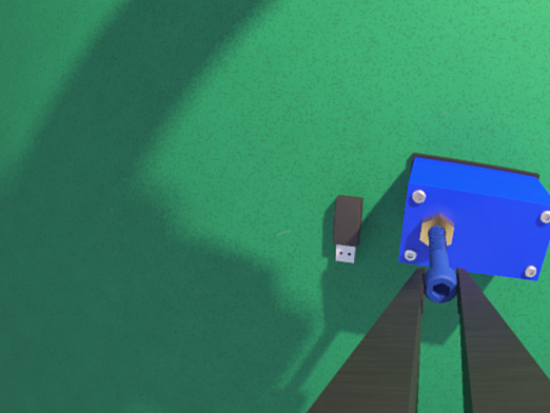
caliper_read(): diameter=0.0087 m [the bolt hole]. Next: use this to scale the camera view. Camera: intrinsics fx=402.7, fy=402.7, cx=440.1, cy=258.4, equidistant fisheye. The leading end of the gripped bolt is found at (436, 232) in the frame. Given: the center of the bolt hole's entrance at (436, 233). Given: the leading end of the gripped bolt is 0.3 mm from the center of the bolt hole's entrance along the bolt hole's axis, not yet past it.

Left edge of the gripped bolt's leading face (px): (428, 232)
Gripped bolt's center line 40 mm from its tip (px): (440, 280)
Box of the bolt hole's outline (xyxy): [427, 225, 446, 242]
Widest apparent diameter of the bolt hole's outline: 19 px
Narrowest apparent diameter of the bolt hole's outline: 17 px
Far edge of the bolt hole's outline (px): (436, 242)
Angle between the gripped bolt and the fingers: 3 degrees
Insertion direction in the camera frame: [0.00, -0.47, 0.88]
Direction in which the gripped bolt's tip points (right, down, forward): [-0.04, -0.50, 0.86]
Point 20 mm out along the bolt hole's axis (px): (436, 253)
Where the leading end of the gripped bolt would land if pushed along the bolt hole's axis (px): (436, 232)
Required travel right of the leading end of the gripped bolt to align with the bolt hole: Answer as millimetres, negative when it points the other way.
0.1
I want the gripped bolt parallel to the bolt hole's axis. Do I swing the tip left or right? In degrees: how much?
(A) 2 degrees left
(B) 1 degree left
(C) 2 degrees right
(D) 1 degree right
C
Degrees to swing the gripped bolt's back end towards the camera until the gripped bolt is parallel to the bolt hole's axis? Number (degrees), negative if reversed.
2
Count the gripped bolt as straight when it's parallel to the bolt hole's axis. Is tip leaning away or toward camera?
toward
